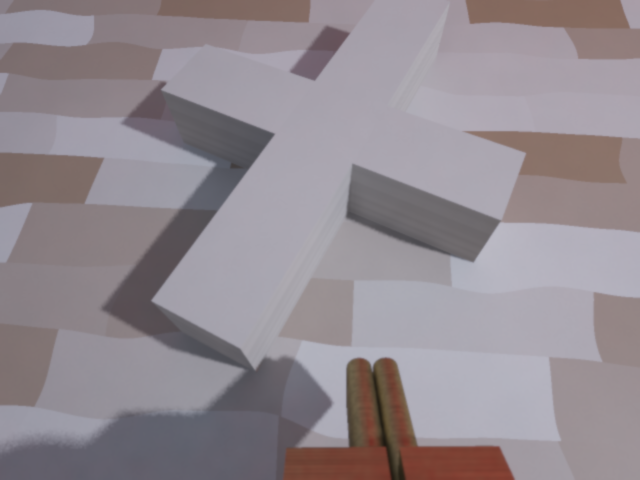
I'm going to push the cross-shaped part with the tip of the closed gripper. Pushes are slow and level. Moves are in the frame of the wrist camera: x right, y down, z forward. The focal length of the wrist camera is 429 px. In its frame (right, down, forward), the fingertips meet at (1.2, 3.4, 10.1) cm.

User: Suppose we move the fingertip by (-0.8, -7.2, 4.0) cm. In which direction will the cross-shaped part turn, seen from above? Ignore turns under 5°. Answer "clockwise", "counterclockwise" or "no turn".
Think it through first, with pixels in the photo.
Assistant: The push goes from (371, 385) to (331, 126).
In the photo, it goes mostly up.
The center of mass is at (332, 147). Projected to the push's height, it's at (332, 131).
The push's line passes through the center of mass.
Pushing up, through the center of mass, slides it with almost no turn.
Answer: no turn
